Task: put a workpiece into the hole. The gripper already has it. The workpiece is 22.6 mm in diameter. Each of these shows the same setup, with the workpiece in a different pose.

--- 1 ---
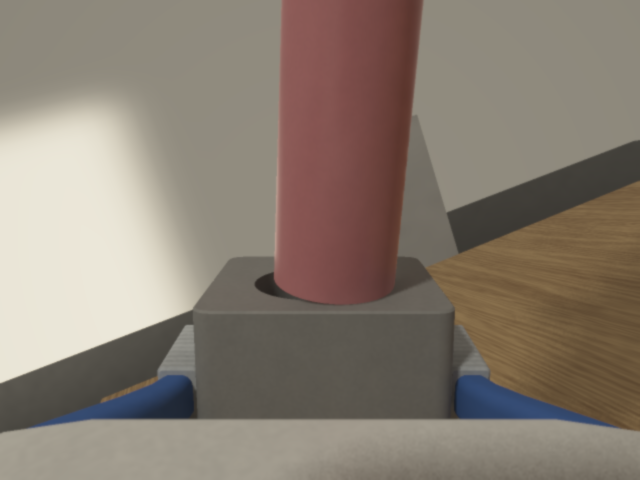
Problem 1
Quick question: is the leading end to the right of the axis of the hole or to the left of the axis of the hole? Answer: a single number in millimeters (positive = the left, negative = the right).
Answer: -3.5
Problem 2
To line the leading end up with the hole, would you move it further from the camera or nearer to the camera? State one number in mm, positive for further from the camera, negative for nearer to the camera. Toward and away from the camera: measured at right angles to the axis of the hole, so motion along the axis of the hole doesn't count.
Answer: +3.6
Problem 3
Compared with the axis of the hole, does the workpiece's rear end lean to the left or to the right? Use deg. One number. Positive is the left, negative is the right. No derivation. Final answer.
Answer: -3
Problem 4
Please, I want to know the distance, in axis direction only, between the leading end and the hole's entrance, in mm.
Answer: 1.8 mm

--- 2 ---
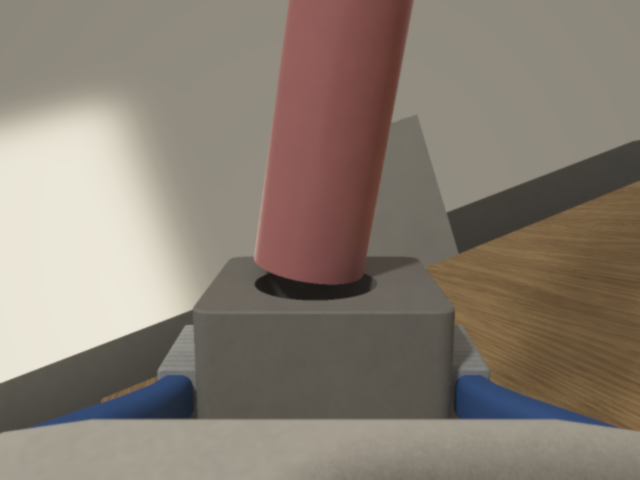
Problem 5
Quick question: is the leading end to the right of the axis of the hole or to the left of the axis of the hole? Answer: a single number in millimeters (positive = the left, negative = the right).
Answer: +1.4
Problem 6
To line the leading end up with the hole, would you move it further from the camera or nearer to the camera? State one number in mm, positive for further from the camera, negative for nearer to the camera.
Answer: -6.1
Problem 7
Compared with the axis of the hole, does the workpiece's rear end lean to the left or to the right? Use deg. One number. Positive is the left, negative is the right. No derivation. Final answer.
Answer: -9
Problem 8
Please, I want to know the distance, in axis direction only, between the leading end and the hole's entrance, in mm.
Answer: 2.0 mm

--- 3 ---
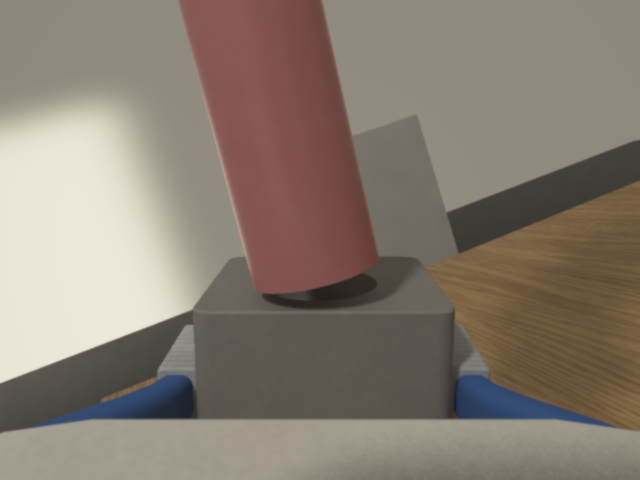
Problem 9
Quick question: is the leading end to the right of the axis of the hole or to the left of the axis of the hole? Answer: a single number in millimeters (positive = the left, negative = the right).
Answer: -0.1
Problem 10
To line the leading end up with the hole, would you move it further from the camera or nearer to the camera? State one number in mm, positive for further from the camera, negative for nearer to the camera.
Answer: +9.2
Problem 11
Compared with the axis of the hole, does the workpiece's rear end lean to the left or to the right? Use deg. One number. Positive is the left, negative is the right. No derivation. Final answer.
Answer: +13
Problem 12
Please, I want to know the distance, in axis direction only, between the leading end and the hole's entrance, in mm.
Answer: 4.6 mm

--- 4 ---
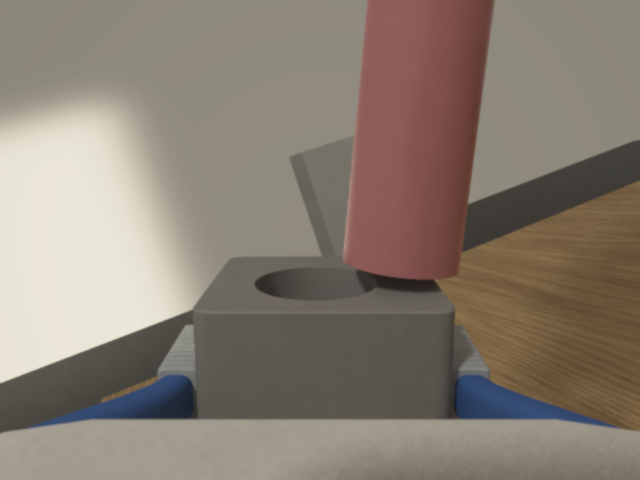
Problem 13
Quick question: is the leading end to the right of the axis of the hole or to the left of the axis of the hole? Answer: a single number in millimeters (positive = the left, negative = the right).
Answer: -16.4
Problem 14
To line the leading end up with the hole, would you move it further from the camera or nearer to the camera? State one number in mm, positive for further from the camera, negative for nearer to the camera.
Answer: -2.4
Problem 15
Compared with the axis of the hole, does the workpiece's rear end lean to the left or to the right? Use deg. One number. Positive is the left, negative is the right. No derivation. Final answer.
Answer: -5
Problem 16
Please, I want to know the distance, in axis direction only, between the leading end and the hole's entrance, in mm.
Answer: 3.3 mm

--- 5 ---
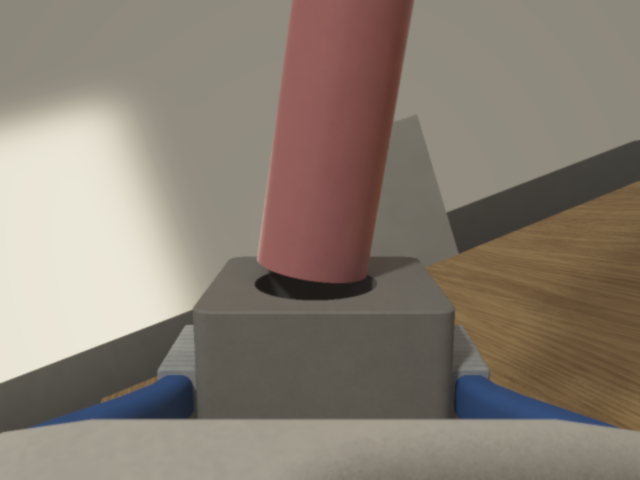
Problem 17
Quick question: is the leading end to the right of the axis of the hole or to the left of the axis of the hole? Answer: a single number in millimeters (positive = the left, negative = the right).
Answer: +0.8
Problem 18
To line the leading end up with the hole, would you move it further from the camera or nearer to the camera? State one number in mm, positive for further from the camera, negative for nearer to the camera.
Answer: -5.7
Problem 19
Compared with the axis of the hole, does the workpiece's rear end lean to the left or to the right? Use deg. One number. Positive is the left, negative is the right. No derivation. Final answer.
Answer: -9
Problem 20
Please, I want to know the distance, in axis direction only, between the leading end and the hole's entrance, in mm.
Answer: 1.9 mm

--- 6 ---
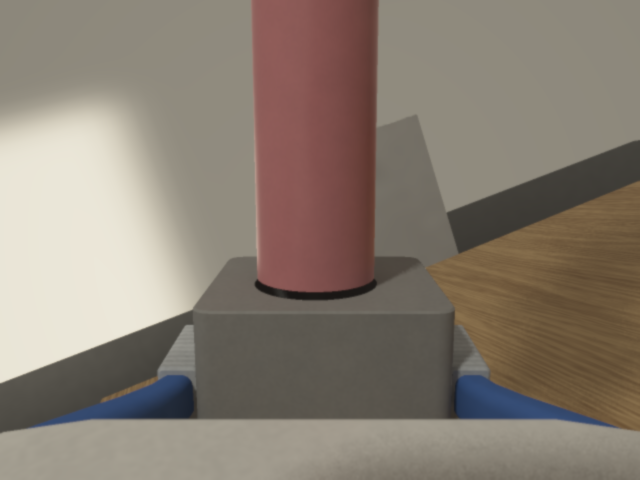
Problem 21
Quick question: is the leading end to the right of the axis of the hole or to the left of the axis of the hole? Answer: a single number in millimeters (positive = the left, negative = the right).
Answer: 0.0
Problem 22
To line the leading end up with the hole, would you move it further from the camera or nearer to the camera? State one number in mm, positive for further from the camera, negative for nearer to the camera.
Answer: 0.0
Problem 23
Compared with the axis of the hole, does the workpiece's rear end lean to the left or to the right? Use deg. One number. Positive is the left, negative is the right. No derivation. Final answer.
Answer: 0
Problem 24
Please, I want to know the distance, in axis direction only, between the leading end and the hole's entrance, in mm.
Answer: 1.4 mm

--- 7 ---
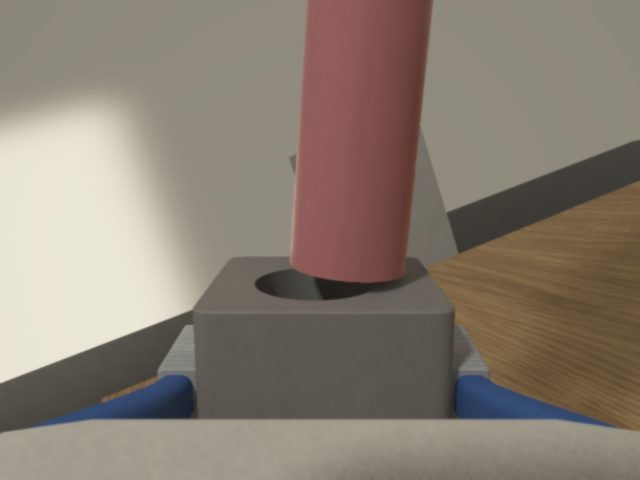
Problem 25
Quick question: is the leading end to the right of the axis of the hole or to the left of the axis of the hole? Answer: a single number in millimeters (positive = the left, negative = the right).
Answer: -6.1
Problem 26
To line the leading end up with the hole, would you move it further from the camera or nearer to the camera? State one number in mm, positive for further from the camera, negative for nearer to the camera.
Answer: -1.5
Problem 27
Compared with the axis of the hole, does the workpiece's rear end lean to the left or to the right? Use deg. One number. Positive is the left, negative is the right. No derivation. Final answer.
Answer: -4
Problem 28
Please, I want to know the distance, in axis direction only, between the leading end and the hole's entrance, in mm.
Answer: 2.8 mm

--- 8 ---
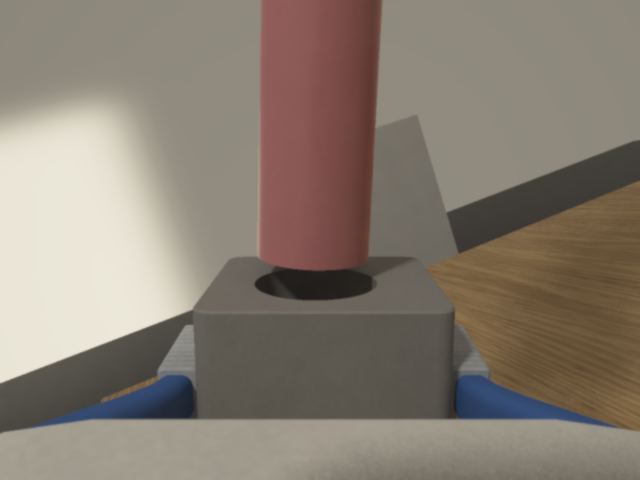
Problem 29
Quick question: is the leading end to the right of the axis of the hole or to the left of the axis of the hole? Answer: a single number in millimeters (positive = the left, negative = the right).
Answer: +0.6
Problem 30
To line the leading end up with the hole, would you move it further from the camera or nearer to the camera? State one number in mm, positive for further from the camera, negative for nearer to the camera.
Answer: -5.9
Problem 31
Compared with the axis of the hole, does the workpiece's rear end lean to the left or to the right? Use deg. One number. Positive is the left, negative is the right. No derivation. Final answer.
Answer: -2
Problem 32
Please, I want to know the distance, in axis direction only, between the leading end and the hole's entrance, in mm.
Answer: 4.0 mm
